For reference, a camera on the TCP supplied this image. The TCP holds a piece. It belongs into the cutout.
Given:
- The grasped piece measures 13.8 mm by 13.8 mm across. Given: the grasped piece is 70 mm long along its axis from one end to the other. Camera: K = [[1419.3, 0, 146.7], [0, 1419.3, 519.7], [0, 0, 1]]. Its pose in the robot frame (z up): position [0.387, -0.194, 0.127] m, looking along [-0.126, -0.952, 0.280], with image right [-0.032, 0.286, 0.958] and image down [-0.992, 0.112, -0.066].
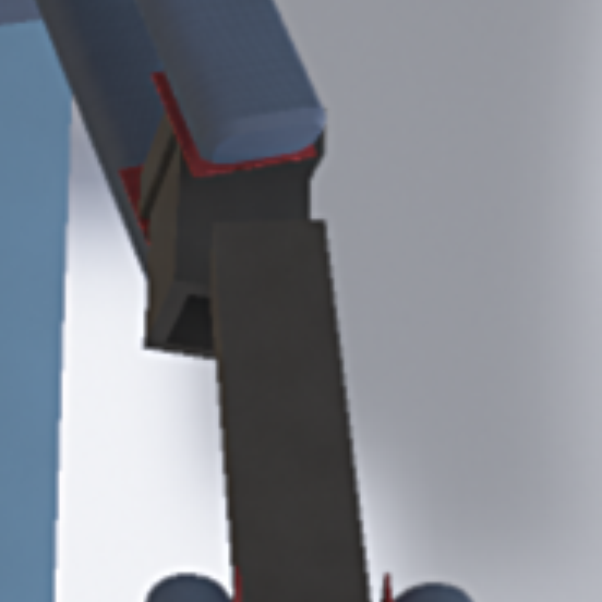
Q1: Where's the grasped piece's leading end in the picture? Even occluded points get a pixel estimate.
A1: (265, 256)
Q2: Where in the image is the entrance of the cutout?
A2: (223, 327)
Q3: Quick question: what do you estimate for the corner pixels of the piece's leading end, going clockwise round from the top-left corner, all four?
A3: (212, 223), (325, 218), (315, 287), (210, 291)
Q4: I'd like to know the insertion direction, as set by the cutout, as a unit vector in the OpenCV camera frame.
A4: [0.05, -0.92, 0.39]
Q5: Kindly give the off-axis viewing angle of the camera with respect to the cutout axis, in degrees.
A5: 59°
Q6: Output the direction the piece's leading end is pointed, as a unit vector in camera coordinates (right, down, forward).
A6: [-0.04, -0.88, 0.47]
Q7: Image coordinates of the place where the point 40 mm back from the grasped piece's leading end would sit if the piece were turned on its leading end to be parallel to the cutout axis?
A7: (260, 549)
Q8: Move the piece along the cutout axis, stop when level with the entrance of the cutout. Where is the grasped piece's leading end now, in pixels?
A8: (266, 229)
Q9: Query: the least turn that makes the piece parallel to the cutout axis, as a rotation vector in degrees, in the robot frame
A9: [-3, -3, 6]
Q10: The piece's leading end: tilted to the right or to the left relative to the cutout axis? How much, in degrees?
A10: left, 5°
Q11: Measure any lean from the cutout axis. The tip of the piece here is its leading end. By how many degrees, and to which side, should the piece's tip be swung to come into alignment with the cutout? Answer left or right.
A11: 5 degrees, right
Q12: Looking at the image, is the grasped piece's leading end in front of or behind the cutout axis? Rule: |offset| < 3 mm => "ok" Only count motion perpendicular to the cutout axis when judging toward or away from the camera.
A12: in front
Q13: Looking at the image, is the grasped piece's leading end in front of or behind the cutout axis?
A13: in front
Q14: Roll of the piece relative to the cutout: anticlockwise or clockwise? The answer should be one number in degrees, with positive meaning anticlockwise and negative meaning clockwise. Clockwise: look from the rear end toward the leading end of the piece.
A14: 14
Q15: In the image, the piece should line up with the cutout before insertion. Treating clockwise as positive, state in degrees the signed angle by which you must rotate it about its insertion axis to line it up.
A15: +14°
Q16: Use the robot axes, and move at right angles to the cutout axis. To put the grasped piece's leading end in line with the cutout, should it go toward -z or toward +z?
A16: +z
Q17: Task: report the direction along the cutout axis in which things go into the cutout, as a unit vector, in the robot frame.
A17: [0.86, -0.46, 0.22]
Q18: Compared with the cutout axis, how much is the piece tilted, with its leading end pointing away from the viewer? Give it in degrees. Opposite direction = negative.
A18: 4
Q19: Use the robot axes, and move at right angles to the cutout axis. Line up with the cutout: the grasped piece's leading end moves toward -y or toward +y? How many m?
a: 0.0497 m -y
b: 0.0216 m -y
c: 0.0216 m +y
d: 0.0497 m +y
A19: b
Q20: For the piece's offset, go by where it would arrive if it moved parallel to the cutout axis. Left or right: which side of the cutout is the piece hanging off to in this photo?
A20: right
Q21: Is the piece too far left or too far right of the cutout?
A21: right
